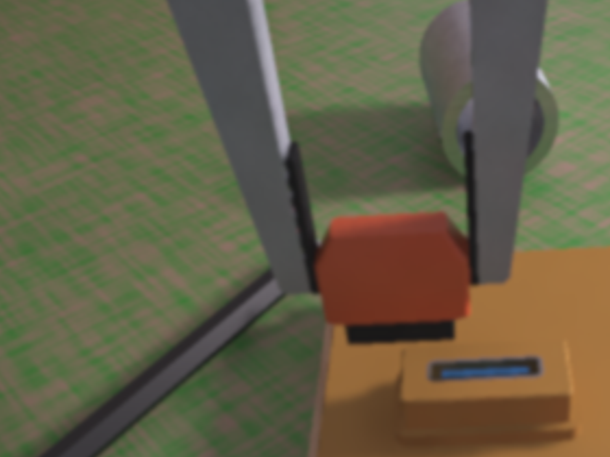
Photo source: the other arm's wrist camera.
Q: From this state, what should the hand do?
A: Move the grasped piece 16.3 mm to the right and 4.9 mm nearer to the camera. Then guide it straight in.
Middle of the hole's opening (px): [484, 368]
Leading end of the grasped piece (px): [401, 336]
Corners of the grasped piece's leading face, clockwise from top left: [348, 331], [455, 326], [455, 341], [347, 346]
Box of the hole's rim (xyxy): [430, 358, 540, 379]
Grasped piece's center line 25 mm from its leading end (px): [388, 227]
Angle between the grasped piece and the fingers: 0°
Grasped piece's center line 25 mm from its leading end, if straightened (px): [388, 227]
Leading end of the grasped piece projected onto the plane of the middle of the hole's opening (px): [404, 359]
